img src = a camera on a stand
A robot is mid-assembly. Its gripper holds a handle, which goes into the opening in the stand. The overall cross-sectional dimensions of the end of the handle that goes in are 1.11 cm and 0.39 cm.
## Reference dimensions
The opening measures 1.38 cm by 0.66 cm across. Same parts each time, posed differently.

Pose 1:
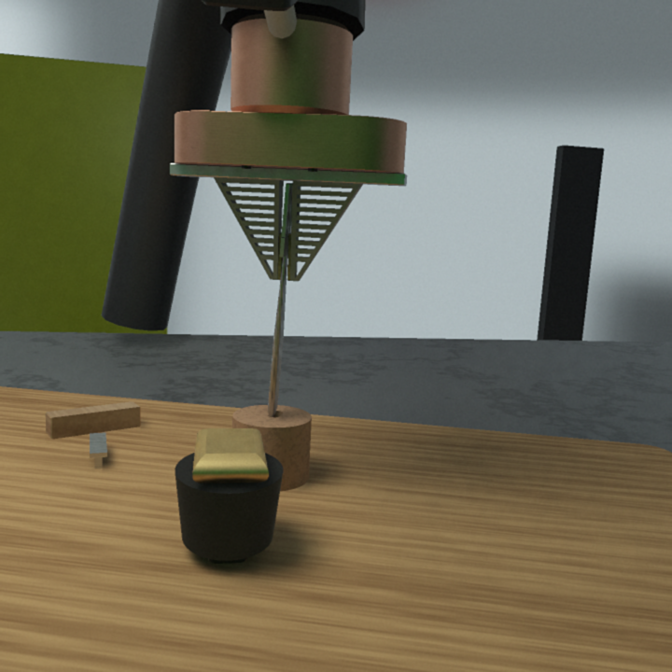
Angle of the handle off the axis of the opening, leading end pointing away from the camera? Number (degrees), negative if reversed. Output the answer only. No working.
5
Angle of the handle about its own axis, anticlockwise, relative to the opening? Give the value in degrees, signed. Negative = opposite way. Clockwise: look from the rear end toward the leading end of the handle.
0
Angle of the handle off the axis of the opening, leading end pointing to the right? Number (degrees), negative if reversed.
-3
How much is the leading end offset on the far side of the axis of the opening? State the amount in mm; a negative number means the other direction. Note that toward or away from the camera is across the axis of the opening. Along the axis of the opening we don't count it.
-4.1
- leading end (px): [271, 415]
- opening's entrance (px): [275, 414]
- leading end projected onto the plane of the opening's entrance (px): [271, 416]
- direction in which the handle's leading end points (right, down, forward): [-0.10, 0.96, 0.24]
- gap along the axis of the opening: 0.4 mm

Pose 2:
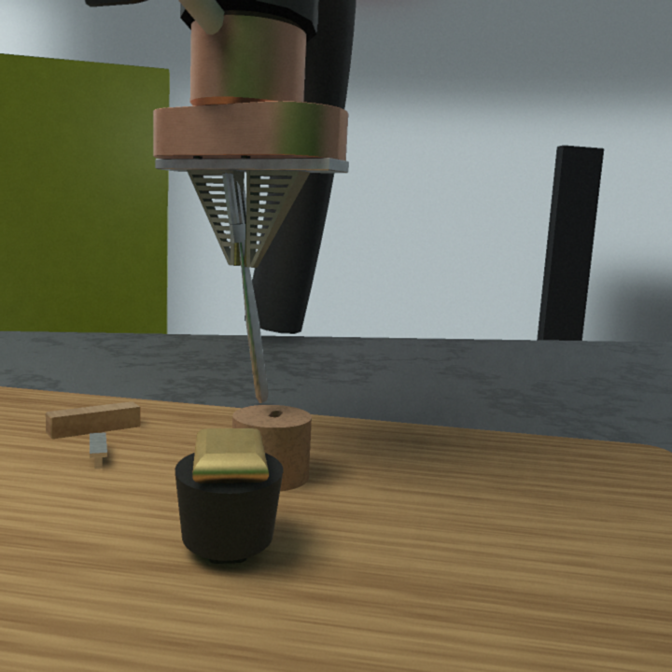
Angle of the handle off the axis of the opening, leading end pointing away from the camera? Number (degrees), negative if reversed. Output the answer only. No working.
-3
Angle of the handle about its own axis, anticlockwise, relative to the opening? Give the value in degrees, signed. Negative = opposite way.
-15
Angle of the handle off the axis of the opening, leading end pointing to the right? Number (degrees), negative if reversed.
9
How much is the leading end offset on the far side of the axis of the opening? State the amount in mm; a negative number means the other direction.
3.9
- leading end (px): [263, 401]
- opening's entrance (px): [275, 414]
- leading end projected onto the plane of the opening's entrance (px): [262, 411]
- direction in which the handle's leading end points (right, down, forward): [0.11, 0.98, 0.14]
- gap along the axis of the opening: 6.1 mm

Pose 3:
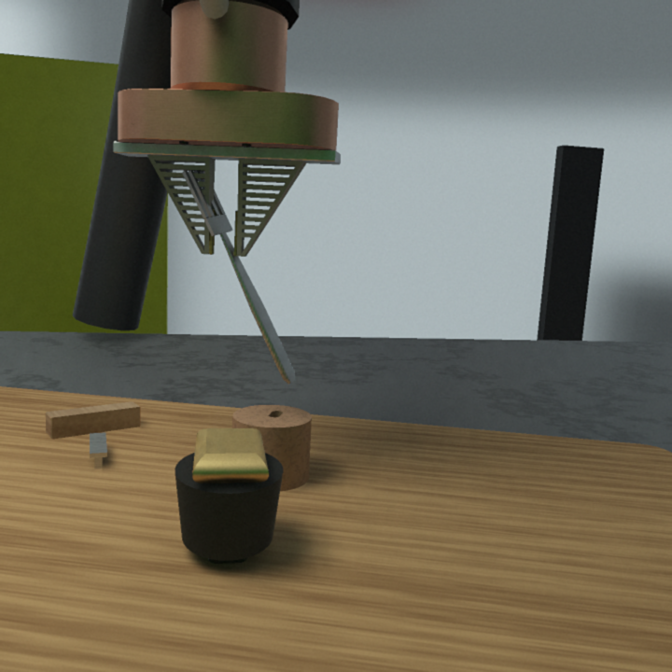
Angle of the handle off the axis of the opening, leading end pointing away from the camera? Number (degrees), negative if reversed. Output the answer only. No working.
-6
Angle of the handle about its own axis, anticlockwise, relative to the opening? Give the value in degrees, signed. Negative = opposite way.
-18
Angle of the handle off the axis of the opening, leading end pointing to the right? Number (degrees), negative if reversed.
27
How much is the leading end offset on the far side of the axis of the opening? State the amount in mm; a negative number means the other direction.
-2.0
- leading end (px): [291, 381]
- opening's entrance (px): [275, 414]
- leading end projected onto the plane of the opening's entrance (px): [290, 415]
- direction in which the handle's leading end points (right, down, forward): [0.41, 0.91, 0.09]
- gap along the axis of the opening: 19.9 mm
